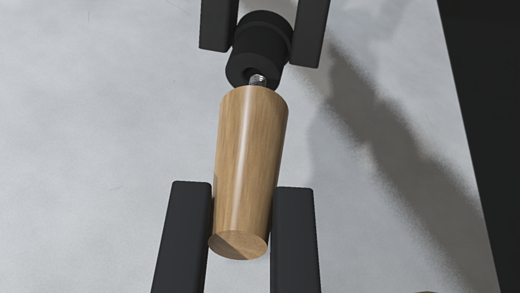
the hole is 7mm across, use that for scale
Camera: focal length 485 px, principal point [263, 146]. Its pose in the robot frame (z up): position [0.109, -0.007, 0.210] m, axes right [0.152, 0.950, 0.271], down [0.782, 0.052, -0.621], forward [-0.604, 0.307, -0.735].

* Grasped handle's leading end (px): [257, 80]
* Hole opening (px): [252, 76]
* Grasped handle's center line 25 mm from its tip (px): [251, 133]
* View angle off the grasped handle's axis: 42°
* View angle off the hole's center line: 42°
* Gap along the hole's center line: 1 mm
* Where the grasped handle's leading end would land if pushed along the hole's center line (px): [258, 78]
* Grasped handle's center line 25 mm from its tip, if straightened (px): [242, 132]
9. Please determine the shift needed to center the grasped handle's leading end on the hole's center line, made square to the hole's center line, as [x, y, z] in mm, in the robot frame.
[-0.8, -2.2, 0.0]
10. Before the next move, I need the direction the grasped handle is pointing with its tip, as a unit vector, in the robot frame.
[-0.97, 0.23, 0.01]
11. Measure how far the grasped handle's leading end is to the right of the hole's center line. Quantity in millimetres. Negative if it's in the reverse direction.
2
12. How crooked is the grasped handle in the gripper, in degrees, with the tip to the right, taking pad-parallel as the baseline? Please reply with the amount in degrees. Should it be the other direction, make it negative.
3
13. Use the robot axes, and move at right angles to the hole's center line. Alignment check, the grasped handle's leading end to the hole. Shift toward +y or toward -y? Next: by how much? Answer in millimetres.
2 mm -y
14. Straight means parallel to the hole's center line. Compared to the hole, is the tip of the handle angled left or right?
Left.
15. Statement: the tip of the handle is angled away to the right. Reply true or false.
false
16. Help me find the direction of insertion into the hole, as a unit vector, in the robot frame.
[-0.94, 0.34, 0.04]
